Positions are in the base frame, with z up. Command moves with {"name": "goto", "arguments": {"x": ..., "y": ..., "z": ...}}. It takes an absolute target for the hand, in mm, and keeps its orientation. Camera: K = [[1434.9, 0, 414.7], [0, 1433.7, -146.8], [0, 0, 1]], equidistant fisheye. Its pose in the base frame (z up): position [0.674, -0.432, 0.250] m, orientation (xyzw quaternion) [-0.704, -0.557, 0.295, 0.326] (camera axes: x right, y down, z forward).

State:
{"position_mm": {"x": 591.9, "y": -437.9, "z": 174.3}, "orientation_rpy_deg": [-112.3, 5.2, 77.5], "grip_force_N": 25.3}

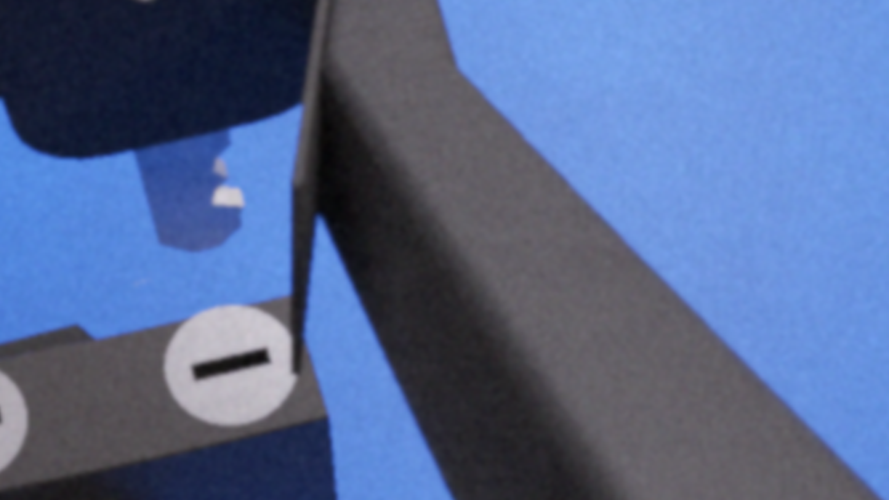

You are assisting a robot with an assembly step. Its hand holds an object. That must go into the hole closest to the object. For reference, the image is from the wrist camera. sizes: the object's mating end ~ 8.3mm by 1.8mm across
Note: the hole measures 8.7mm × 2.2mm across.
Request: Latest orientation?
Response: [-112.3, 5.2, 77.5]
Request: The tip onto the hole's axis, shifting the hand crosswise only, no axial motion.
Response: {"name": "goto", "arguments": {"x": 592.9, "y": -438.0, "z": 174.2}}
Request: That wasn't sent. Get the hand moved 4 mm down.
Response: {"name": "goto", "arguments": {"x": 591.9, "y": -437.9, "z": 170.3}}
